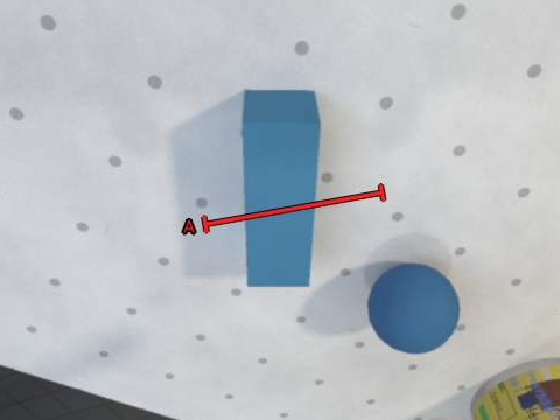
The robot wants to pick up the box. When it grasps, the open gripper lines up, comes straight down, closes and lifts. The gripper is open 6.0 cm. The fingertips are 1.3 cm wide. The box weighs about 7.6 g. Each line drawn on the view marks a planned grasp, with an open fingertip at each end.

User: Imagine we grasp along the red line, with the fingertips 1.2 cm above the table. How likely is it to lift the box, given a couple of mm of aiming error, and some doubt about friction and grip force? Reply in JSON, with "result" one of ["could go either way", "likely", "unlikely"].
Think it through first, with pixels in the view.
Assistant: Open fingertips: (205, 224) and (382, 192)
Way in: clear.
The fingers overlap it by 1.1 cm from their tips.
Width at the pads: 2.2 cm
Once gripped, the pads press on it about 10° from head-on.
Weight: about 7.6 g
Center of mass: (278, 194), 0.7 cm horizontally from the middle of where it's gripped
The pads can hold that.
Answer: {"result": "likely"}
